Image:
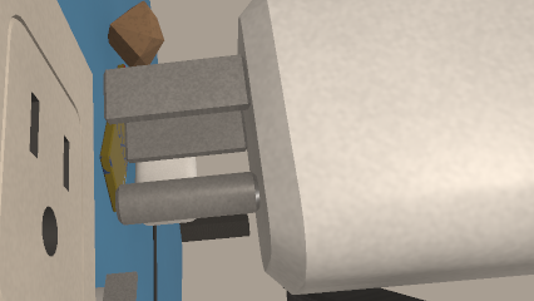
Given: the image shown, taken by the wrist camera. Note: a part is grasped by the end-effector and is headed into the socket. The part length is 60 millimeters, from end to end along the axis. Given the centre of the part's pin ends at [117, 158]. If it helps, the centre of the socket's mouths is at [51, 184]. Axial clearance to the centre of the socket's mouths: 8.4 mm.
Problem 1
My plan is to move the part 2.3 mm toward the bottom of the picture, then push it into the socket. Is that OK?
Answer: Yes. It's already straight, so go ahead.
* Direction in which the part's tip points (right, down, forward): [-0.99, 0.10, 0.06]
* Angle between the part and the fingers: 65 degrees
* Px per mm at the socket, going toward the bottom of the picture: 8.2
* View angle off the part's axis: 80 degrees
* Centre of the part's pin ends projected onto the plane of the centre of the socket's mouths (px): [49, 165]
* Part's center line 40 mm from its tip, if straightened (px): [453, 124]
